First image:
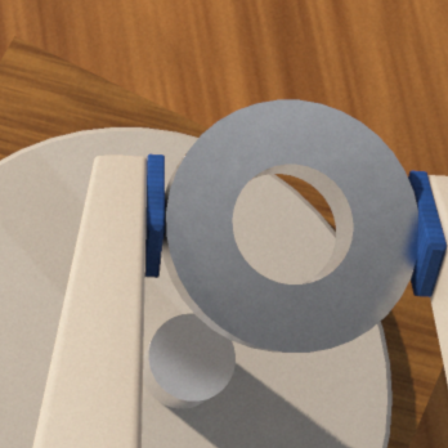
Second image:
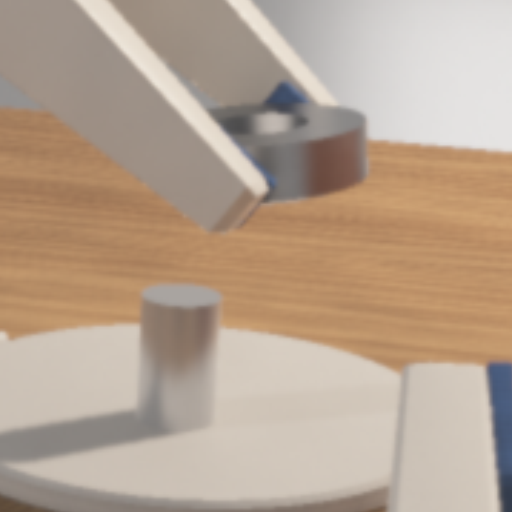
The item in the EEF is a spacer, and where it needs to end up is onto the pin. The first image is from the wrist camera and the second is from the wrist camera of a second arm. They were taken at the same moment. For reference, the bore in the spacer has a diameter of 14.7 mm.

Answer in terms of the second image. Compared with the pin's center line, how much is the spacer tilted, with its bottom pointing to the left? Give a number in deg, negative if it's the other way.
-6.6
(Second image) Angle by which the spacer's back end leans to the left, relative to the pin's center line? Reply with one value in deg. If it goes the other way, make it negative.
6.6
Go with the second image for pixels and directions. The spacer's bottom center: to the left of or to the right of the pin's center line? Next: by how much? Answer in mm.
right, 11 mm
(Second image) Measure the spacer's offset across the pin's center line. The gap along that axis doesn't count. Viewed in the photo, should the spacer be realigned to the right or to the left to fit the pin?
Left
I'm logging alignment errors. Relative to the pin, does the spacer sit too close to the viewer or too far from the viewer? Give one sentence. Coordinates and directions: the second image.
It sits too close to the viewer.
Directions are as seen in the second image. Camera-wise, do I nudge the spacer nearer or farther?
farther
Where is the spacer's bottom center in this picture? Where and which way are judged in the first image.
(279, 230)
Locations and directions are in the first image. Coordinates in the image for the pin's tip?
(192, 356)
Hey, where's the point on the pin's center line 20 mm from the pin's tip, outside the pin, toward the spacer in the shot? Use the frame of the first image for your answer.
(206, 341)
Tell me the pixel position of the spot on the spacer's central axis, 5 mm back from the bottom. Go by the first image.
(287, 226)
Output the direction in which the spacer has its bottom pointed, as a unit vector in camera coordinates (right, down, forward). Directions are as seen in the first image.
[-0.01, 0.17, 0.98]
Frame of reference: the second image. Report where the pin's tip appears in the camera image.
(181, 295)
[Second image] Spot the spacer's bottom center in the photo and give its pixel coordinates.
(260, 179)
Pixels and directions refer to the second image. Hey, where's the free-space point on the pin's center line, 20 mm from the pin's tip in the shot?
(188, 167)
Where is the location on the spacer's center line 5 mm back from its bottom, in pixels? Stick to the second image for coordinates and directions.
(258, 145)
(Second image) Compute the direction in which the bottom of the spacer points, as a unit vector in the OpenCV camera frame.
[0.06, 0.95, 0.30]
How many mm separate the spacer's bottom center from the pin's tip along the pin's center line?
22 mm
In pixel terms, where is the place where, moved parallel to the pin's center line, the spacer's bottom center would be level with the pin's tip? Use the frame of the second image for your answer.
(251, 324)
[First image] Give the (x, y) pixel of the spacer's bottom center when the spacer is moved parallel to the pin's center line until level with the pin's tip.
(254, 260)
